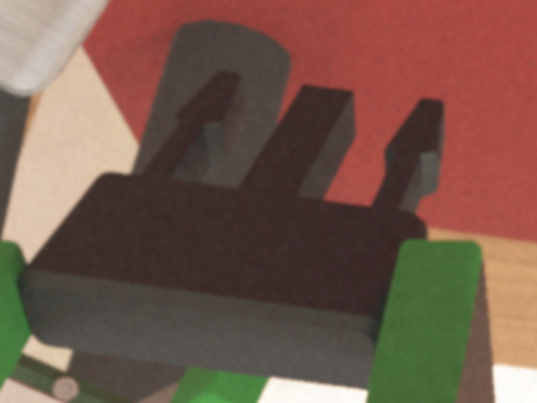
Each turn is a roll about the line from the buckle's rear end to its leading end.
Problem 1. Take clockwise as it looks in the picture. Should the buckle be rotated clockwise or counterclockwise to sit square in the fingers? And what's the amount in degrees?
Counterclockwise, 5°

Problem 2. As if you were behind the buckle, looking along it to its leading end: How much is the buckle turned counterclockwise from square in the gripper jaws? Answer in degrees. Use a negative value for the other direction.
-5
